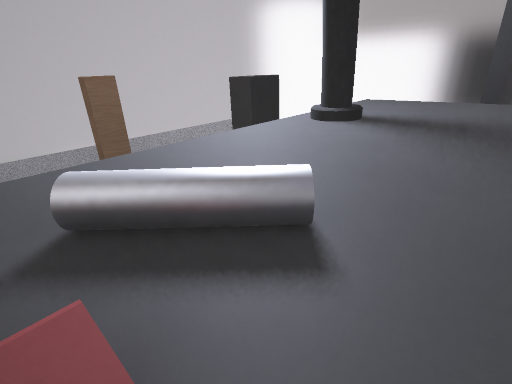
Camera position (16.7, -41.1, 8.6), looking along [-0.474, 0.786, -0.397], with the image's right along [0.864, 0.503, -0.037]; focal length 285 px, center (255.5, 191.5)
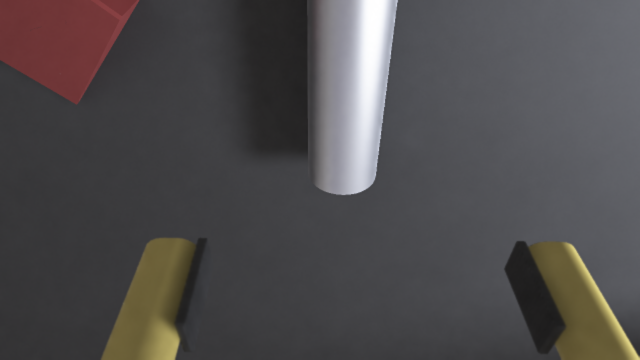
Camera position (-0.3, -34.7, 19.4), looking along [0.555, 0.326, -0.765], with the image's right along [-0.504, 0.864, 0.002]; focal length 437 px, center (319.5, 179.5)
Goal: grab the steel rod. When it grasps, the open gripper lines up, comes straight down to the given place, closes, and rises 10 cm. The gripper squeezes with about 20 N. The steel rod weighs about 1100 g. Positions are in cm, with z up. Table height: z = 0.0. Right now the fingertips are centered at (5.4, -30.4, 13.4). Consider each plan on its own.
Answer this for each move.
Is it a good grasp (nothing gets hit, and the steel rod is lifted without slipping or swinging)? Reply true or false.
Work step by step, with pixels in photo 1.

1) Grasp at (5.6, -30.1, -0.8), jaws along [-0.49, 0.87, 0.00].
Open fingertips: (182, 269) and (204, 213)
Their height above the table: -0.8 cm
Way in: a finger hits the table at (197, 202).
Answer: false

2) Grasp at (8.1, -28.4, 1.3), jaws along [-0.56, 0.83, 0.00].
Open fingertips: (241, 183) and (243, 230)
Their height above the table: 1.3 cm
Way in: clear.
The fingers overlap it by 2.2 cm from their tips.
Width at the pads: 3.5 cm
Once gripped, the pads press on it about 5° from head-on.
Weight: about 1100 g
Center of mass: (189, 197), 3.1 cm horizontally from the middle of where it's gripped
That's more twist than the pads can resist.
Answer: false
